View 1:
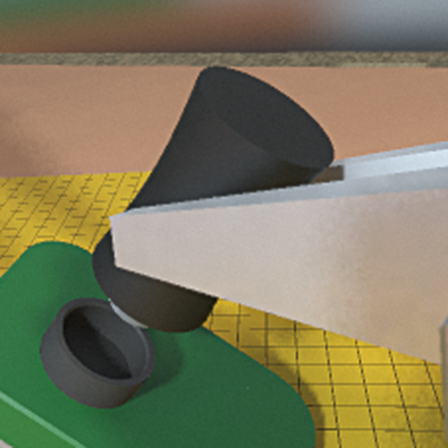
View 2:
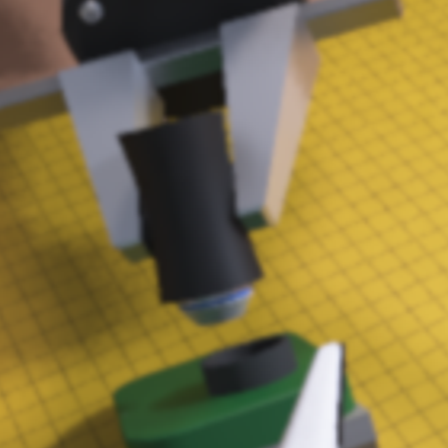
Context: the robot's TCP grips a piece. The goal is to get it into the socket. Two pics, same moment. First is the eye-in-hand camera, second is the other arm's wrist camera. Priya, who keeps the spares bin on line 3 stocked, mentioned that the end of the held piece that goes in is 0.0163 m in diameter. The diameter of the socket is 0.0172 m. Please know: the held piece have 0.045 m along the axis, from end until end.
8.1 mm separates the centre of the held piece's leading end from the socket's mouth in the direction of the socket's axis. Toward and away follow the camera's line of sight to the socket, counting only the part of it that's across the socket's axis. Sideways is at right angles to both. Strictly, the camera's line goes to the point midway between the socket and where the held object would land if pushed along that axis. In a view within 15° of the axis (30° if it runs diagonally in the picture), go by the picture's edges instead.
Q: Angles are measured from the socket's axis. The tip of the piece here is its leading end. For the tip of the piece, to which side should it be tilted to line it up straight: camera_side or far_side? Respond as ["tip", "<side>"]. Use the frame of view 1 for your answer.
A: ["tip", "camera_side"]
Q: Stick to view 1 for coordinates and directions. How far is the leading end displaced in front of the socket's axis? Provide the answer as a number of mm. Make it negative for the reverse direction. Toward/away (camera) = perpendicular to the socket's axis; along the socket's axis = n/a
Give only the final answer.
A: -3.1
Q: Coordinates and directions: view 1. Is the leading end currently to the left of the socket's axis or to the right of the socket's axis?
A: Right
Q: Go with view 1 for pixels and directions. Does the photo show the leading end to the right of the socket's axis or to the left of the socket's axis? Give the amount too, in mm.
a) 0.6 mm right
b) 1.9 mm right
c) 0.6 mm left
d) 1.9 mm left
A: a
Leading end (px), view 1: (135, 304)
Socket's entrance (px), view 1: (106, 339)
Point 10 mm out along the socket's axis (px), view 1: (131, 304)
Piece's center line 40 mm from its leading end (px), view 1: (251, 138)
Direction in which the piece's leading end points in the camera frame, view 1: [-0.46, 0.70, 0.54]
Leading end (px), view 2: (220, 319)
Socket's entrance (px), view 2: (244, 350)
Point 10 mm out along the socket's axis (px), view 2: (231, 307)
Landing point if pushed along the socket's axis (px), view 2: (230, 353)
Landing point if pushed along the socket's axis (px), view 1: (115, 332)
